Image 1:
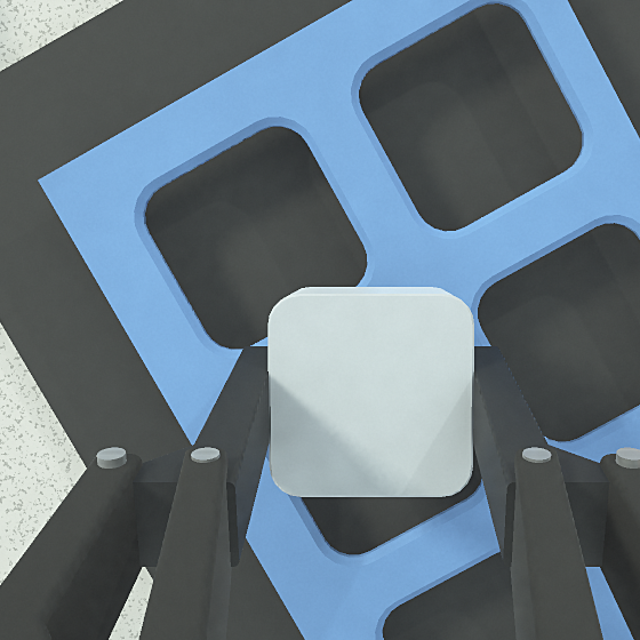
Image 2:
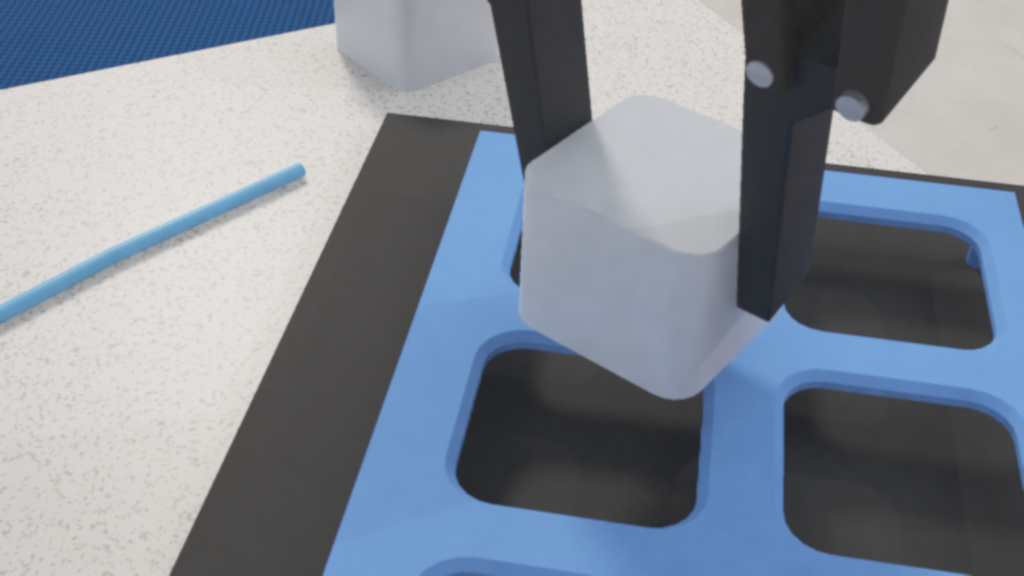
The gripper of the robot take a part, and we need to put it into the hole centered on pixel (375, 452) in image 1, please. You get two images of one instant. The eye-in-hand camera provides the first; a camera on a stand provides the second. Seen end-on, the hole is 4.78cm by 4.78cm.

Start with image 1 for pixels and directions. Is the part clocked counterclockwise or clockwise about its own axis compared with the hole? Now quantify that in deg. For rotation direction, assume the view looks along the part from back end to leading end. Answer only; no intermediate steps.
clockwise, 29.1 degrees
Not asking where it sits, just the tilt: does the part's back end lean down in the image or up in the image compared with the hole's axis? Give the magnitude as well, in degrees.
0.0 degrees
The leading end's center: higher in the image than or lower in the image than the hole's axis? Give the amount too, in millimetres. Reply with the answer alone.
higher, 23 mm
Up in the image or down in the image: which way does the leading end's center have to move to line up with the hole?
down
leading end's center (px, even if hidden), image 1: [371, 373]
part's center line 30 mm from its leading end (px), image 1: [371, 392]
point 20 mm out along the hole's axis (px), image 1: [375, 470]
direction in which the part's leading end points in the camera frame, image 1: [0.00, -0.09, 1.00]
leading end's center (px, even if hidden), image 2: [650, 308]
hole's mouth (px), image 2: [585, 421]
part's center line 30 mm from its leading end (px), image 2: [665, 190]
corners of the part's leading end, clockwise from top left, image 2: [509, 315], [625, 224], [788, 301], [680, 408]
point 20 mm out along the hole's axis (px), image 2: [591, 348]
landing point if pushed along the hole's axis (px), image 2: [643, 361]
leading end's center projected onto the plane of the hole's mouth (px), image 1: [371, 366]
